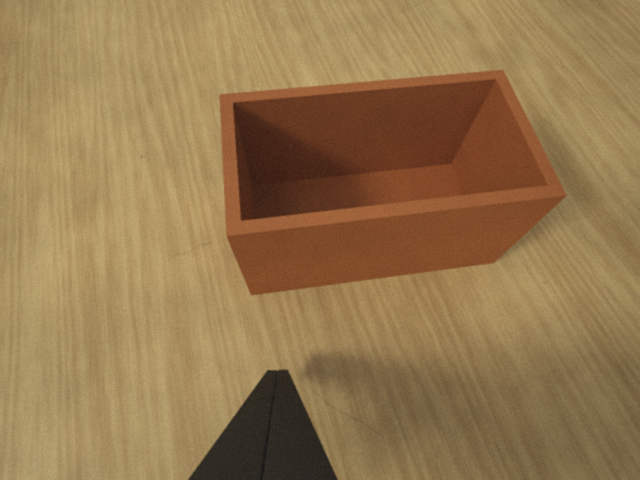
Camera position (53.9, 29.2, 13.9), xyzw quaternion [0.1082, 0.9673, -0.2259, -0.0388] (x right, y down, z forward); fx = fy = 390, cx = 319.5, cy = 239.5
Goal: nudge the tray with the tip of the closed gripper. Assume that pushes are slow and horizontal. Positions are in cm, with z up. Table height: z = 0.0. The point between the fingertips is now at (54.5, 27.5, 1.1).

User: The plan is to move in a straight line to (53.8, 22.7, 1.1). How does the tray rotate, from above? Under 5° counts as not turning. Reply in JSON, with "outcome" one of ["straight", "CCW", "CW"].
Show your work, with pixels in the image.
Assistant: The push goes from (278, 378) to (271, 239).
In the image, it goes mostly up.
The center of mass is at (369, 193). Projected to the push's height, it's at (366, 206).
The push's line passes left of the center of mass.
Pushing up, left of the center of mass, turns it clockwise.
Answer: {"outcome": "CW"}

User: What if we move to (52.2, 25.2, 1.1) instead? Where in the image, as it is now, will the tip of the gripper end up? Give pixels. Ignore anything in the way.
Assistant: (331, 294)

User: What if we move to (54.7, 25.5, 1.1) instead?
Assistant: (261, 318)
